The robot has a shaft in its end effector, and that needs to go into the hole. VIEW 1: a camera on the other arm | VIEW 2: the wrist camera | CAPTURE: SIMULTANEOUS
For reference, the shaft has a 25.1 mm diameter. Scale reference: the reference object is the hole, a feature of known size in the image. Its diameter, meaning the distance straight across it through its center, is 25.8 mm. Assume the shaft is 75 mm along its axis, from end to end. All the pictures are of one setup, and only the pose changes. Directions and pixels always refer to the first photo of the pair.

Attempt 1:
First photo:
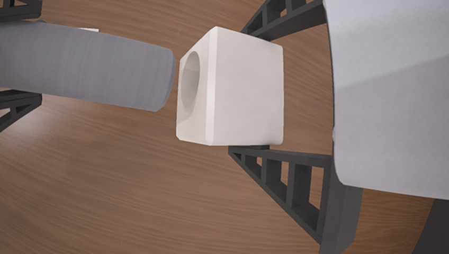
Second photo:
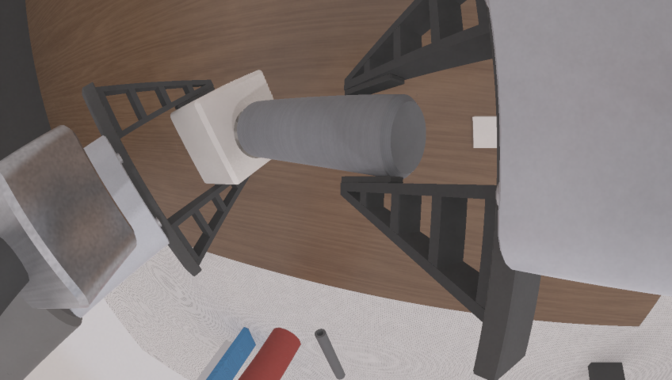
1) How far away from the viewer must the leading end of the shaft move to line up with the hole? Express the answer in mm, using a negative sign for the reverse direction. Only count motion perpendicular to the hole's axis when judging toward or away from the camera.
6.6
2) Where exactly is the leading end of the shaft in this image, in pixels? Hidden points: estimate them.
(165, 81)
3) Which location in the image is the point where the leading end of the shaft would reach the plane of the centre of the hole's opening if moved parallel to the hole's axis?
(193, 84)

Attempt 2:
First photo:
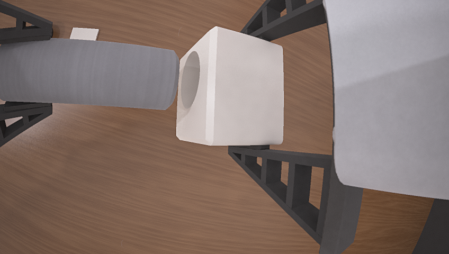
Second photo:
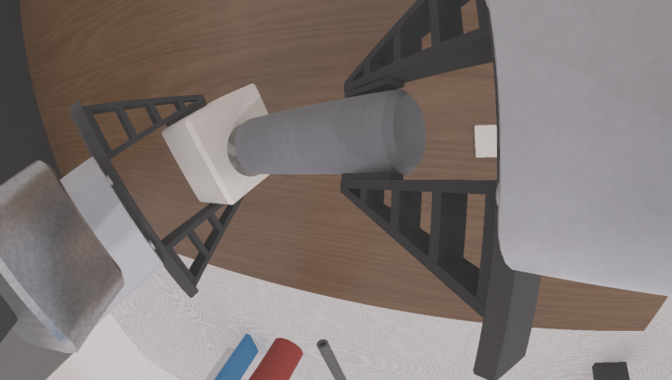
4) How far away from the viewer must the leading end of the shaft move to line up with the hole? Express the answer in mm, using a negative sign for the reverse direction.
2.3
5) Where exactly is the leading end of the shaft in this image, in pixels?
(172, 80)
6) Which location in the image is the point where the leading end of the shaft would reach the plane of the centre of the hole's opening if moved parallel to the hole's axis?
(190, 82)

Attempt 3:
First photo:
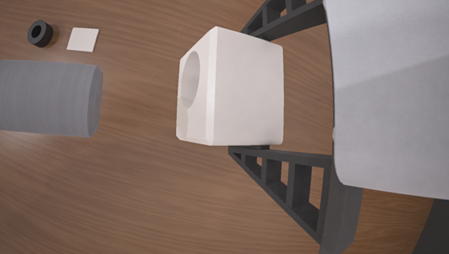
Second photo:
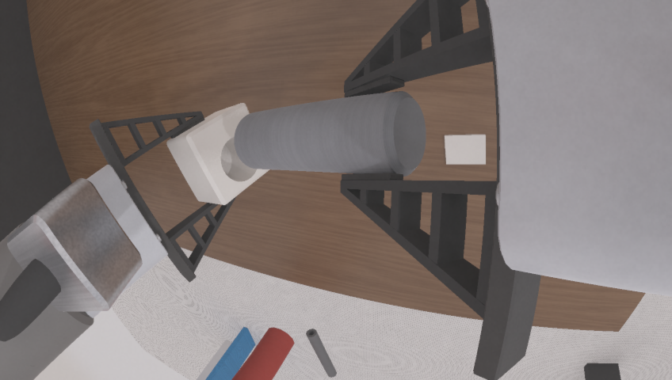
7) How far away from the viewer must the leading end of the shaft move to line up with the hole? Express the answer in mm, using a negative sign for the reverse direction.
12.2
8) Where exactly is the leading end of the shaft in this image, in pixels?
(98, 101)
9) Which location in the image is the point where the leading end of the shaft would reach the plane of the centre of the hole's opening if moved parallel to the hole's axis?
(195, 107)

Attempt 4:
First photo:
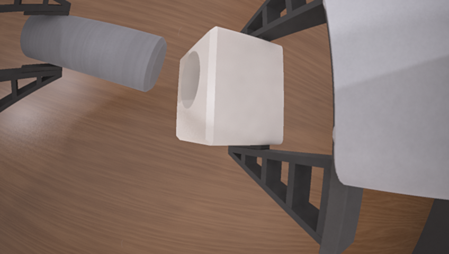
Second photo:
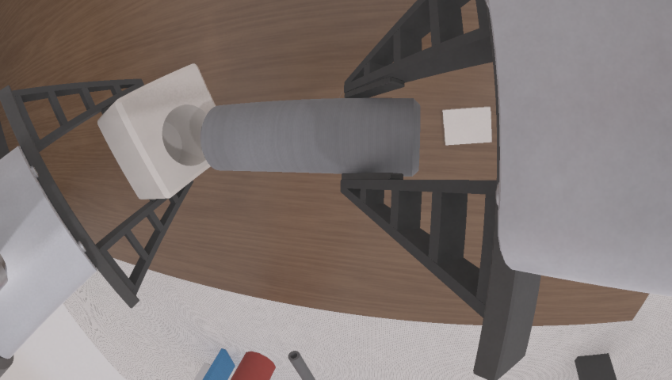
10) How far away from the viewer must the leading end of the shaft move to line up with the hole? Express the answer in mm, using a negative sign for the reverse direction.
-3.4
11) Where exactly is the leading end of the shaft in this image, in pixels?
(158, 65)
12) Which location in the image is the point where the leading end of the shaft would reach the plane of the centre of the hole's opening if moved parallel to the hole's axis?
(188, 69)

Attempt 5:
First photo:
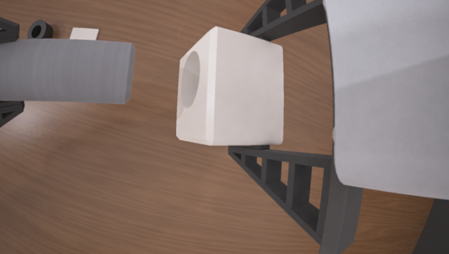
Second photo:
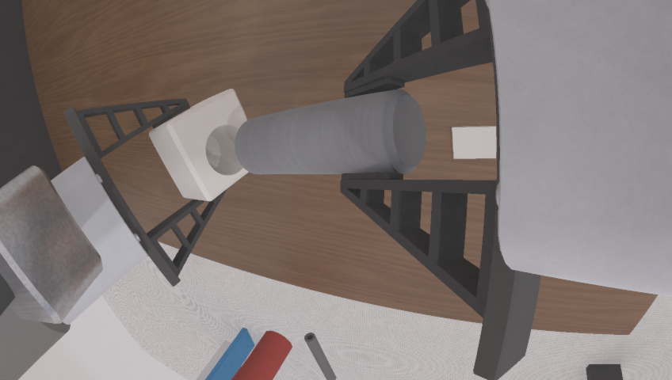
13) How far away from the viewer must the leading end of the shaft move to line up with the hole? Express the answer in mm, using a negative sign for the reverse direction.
0.0
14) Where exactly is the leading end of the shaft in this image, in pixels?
(132, 73)
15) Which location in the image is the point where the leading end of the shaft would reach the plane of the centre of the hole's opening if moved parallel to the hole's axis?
(189, 79)
